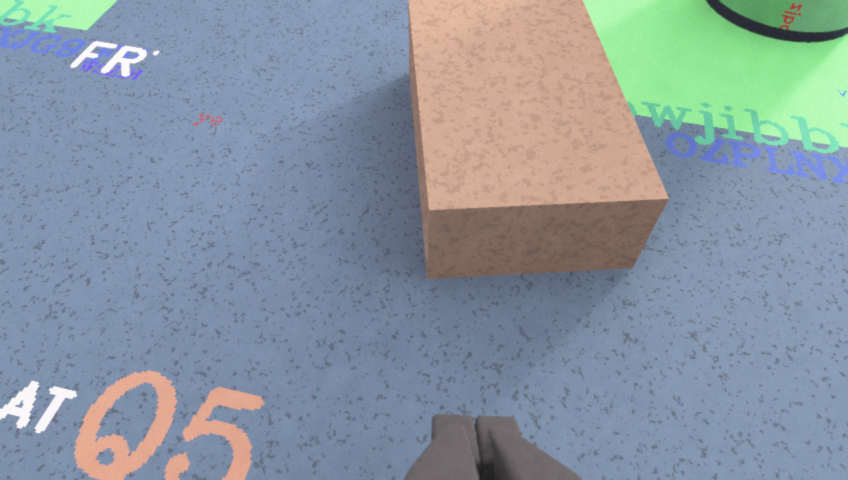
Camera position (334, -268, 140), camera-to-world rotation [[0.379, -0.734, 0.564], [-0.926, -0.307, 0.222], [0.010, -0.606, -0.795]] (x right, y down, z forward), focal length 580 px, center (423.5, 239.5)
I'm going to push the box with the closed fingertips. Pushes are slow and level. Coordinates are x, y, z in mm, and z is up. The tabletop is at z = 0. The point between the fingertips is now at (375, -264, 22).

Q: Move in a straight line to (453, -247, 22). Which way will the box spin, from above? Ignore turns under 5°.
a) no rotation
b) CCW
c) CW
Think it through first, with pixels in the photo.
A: The push goes from (473, 437) to (507, 164).
In the photo, it goes mostly up.
The center of mass is at (511, 122). Projected to the push's height, it's at (514, 107).
The push's line passes through the center of mass.
Pushing up, through the center of mass, slides it with almost no turn.
Answer: a

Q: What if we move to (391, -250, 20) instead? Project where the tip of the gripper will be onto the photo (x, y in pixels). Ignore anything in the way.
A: (437, 353)
